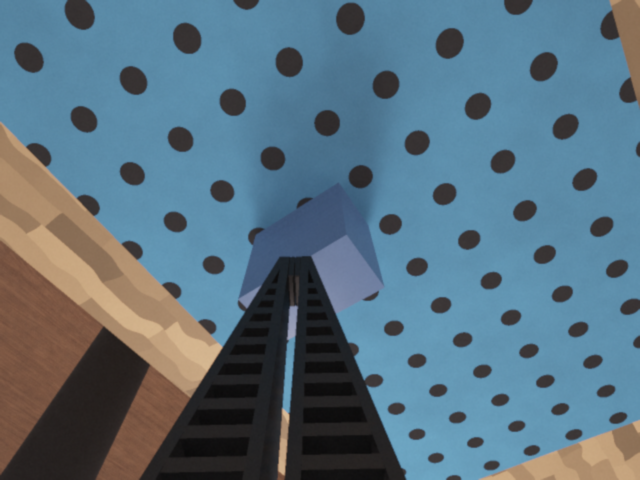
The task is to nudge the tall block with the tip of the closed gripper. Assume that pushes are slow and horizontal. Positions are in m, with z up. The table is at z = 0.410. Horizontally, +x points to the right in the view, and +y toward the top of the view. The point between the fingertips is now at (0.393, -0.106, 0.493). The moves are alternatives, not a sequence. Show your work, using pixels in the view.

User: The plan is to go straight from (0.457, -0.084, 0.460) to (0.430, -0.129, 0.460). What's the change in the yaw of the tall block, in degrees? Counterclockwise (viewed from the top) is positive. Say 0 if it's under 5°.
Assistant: Center of mass: (311, 257)
Path: (430, 195) to (369, 275)
Looking along the push, its line passes 0.027 m left of the center of mass.
Pushing on the left turns it clockwise.
Answer: -25

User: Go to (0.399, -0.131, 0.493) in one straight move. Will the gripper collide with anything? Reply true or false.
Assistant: Path of the gripper's tip: (296, 271) to (309, 317)
Height above the table: 0.083 m to 0.083 m
Nothing is in the way.
Answer: false

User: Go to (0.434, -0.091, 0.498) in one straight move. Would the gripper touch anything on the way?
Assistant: Path of the gripper's tip: (296, 271) to (394, 247)
Height above the table: 0.083 m to 0.088 m
Nothing is in the way.
Answer: No
